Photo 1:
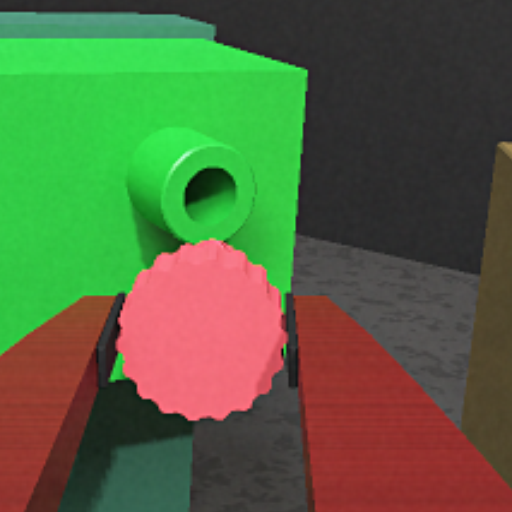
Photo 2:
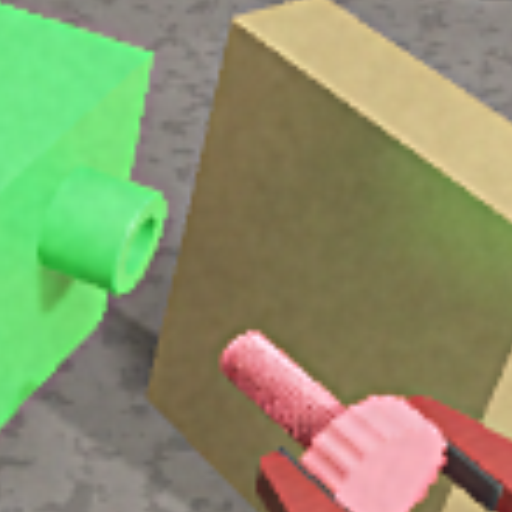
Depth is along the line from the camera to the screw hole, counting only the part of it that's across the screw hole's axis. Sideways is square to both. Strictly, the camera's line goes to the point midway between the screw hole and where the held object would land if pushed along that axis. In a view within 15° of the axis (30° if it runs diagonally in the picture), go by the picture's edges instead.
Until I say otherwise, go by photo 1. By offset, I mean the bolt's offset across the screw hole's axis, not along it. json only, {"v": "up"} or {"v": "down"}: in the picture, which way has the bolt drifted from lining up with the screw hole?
{"v": "down"}

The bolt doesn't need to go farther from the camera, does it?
Yes, it does.

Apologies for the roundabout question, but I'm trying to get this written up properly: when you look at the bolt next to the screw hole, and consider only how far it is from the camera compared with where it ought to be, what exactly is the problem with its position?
It's too close to the camera

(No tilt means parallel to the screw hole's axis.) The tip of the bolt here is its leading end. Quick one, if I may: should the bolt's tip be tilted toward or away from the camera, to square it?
Toward
